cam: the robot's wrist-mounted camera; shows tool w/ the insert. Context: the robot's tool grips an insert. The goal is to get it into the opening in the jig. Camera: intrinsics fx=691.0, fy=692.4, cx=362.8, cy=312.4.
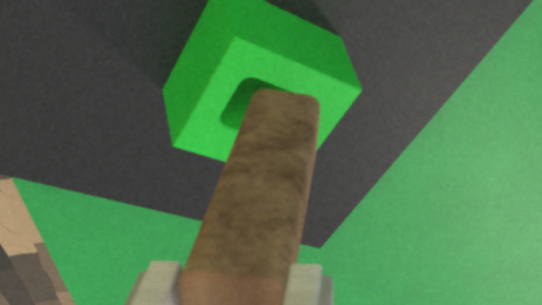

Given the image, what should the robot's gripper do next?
Tilt the insert's tail end 13 deg to the right and 22 deg further from the camera, pivoting on its leading end. Twist it 27 deg clockwise, as seen from its tail end. Move the insert 7 mm to the left and 8 mm further from the camera. Then push it straight in.
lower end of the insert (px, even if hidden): [285, 123]
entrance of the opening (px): [258, 110]
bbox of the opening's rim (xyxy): [215, 75, 301, 142]
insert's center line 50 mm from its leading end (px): [263, 203]
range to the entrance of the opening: 24.2 cm
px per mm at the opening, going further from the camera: 2.4
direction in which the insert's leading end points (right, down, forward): [0.02, -0.62, 0.79]
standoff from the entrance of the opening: 18 mm
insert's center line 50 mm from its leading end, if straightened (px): [322, 247]
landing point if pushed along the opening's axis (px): [273, 85]
